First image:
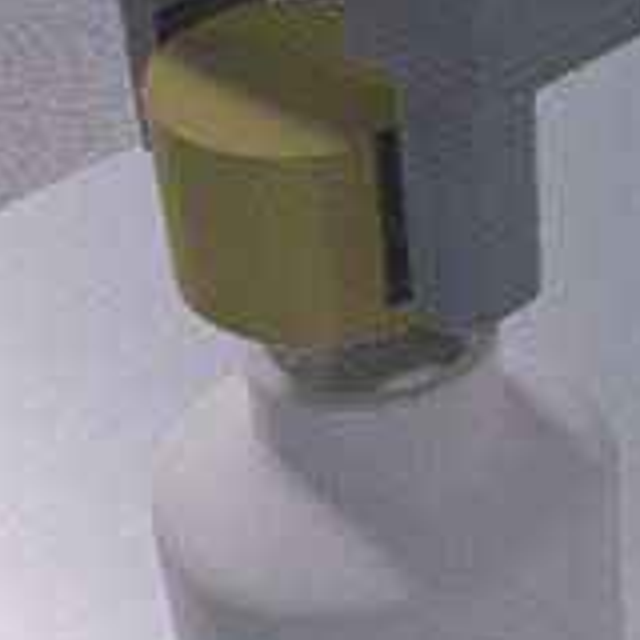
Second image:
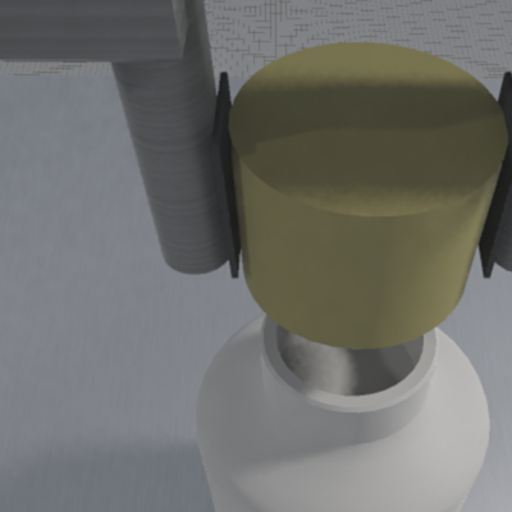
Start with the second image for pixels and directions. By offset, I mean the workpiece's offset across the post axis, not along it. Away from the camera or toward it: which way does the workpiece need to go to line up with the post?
toward
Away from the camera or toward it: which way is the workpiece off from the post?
away
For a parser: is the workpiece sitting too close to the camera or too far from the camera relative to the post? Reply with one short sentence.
It is too far from the camera.
